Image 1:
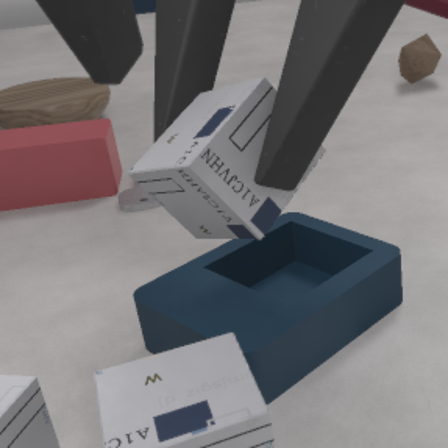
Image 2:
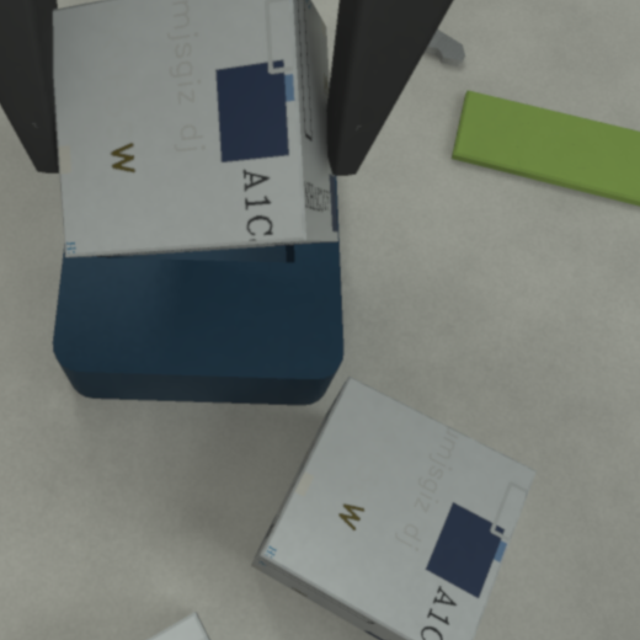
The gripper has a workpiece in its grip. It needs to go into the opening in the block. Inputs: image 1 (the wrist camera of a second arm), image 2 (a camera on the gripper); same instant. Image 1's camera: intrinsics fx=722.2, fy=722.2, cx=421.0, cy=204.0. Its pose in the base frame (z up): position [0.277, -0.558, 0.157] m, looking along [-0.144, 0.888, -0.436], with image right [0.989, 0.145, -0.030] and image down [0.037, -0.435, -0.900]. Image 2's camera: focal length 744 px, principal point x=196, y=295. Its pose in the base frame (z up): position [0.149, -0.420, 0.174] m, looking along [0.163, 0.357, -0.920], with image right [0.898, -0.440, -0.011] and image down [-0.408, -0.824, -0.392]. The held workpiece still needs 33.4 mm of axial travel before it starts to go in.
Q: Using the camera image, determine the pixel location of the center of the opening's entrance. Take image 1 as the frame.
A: x=289, y=258

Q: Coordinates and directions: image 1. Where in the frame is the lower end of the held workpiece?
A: x=261, y=196

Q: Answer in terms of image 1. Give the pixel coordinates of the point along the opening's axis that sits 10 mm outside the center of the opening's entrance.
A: x=286, y=235

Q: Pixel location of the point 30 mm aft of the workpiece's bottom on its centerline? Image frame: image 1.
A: x=199, y=131

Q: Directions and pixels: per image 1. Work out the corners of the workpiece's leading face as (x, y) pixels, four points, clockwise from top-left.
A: x=260, y=160, x=325, y=152, x=262, y=239, x=199, y=238

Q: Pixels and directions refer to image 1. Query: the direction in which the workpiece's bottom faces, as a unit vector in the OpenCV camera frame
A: [0.52, 0.67, 0.52]

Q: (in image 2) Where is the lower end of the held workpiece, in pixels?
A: x=230, y=146

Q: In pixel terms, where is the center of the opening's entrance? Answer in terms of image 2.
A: x=199, y=175

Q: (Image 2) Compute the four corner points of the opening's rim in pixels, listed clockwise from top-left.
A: x=113, y=96, x=292, y=100, x=294, y=262, x=97, y=257

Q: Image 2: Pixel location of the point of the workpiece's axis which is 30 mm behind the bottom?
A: x=175, y=122

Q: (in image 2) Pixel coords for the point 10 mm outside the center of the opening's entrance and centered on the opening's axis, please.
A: x=198, y=151

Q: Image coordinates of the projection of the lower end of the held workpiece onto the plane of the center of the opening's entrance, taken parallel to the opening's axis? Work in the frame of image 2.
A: x=226, y=230

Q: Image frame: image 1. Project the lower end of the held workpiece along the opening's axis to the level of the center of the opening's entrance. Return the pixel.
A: x=273, y=281

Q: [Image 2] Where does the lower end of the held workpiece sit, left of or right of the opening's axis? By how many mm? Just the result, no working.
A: Right, 6.6 mm

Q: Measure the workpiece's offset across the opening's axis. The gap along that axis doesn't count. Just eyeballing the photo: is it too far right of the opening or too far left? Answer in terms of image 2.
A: It's too far right.

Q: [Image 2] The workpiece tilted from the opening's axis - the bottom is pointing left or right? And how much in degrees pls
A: Right, 18°

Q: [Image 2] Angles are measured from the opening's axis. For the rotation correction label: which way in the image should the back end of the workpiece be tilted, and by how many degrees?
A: Right, 18°

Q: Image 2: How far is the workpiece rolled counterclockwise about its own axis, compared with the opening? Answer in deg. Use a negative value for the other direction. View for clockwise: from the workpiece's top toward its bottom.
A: 1

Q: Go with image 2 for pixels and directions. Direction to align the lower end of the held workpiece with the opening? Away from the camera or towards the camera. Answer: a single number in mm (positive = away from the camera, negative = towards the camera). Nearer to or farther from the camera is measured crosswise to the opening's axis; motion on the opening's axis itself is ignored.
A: 14.7

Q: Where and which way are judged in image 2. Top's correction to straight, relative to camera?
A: 27° away from the camera.

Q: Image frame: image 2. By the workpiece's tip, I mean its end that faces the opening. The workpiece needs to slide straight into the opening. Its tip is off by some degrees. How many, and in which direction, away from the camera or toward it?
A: 27 degrees, away from the camera.

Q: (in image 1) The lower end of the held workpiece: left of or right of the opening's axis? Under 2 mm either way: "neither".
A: Left
